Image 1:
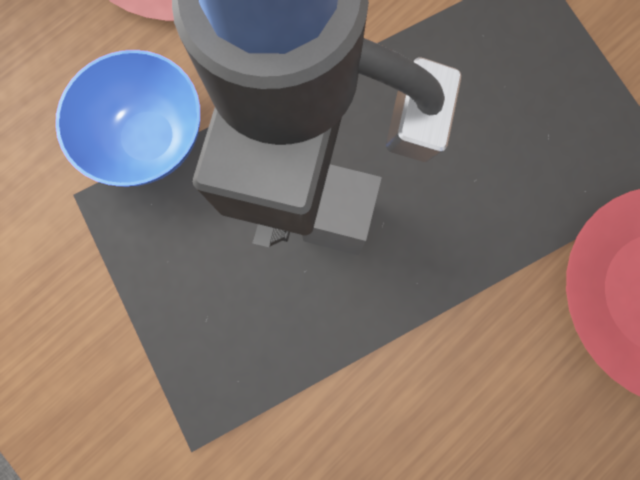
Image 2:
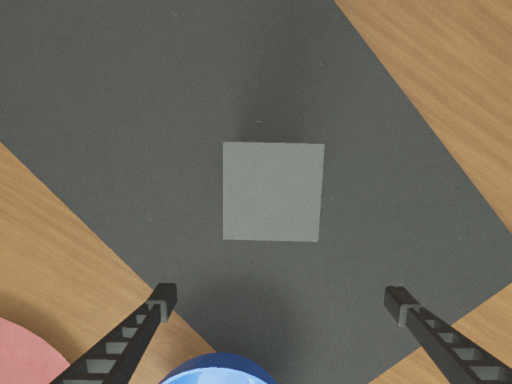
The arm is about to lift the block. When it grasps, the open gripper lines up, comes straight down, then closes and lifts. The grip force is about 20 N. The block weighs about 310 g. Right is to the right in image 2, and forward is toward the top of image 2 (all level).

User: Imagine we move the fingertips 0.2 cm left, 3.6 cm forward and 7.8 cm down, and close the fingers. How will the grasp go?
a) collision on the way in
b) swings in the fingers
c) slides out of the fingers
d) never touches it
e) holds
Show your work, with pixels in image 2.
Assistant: Open fingertips: (204, 185) and (336, 186)
Their height above the table: 6.9 cm
Way in: clear.
The fingers overlap it by 2.3 cm from their tips.
Width at the pads: 6.0 cm
Once gripped, the pads press on it head-on.
Weight: about 310 g
Center of mass: (269, 182), 0.2 cm horizontally from the middle of where it's gripped
The pads can hold that.
Answer: e

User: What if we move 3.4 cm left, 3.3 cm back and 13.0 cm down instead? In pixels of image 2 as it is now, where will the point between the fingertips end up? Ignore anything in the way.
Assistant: (232, 250)

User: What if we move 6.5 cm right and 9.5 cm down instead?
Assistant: (354, 228)

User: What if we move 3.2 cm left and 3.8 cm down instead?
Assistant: (221, 258)

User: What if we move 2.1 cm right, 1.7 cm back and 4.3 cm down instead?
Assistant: (308, 282)
